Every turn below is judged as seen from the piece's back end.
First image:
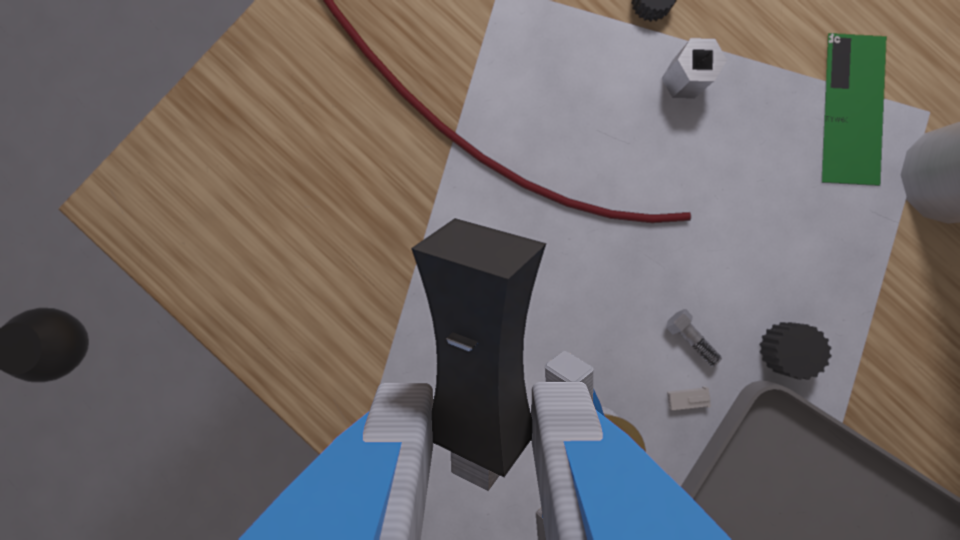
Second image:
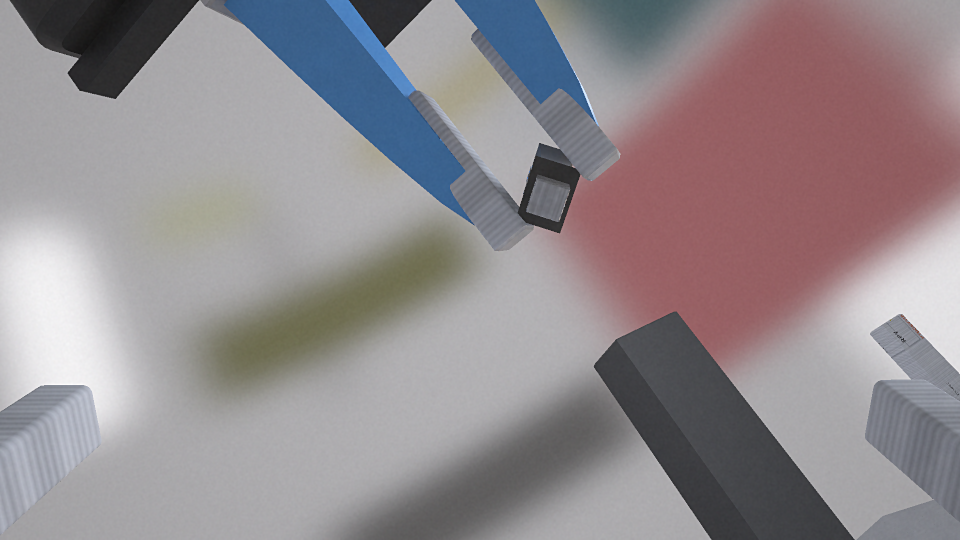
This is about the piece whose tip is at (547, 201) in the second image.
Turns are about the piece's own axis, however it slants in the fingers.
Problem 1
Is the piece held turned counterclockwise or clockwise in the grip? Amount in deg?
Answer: 32° clockwise

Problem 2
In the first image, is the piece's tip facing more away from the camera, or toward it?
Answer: away
